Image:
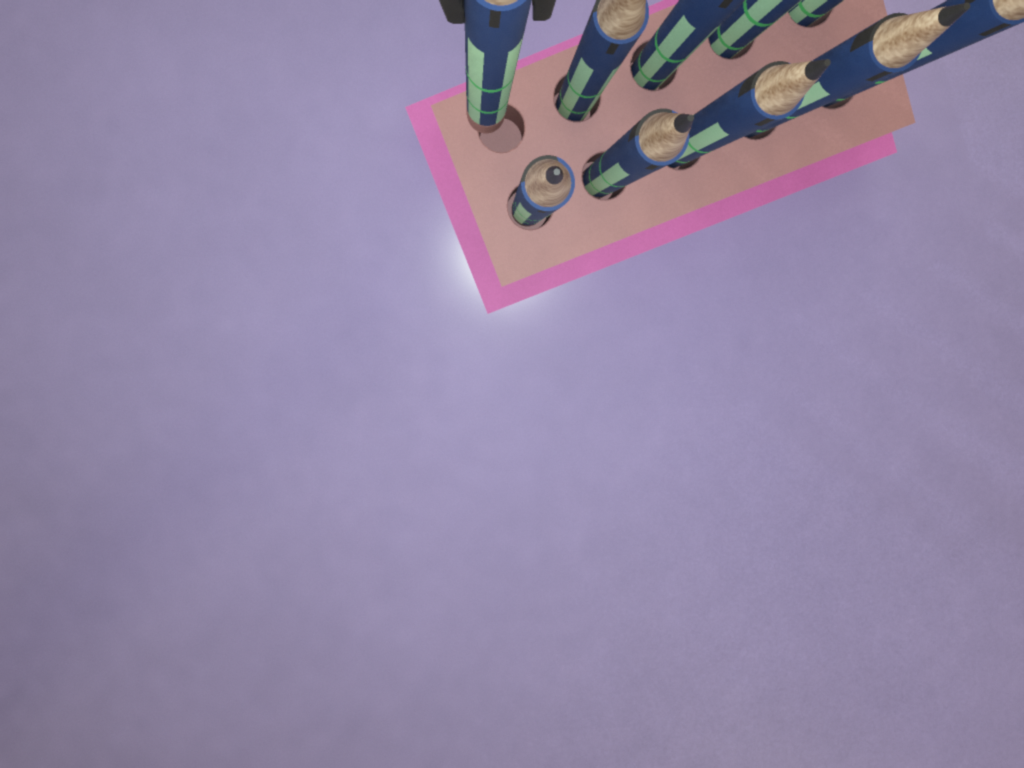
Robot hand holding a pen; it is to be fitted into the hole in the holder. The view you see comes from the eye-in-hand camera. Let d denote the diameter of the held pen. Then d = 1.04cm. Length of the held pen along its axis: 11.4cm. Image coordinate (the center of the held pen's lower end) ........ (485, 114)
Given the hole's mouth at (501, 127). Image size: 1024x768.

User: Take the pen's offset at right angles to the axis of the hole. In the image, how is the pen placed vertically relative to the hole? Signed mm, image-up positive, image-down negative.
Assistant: +2.1 mm
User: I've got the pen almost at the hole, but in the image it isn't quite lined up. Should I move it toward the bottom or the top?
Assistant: bottom
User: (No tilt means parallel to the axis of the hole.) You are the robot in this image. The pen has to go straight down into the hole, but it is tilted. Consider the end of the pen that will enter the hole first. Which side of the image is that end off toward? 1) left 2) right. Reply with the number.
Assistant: 1
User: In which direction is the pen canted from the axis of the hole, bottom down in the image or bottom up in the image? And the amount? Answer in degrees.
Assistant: down, 1°
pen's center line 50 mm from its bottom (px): (491, 61)
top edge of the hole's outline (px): (501, 103)
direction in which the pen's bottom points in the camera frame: [-0.06, -0.17, 0.98]
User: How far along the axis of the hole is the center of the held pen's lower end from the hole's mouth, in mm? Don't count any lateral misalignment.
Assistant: Unclear when looking along the axis: roughly 5 to 27 mm. A side view would settle it.
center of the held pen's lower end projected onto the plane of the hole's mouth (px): (486, 120)
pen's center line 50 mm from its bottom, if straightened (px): (481, 67)
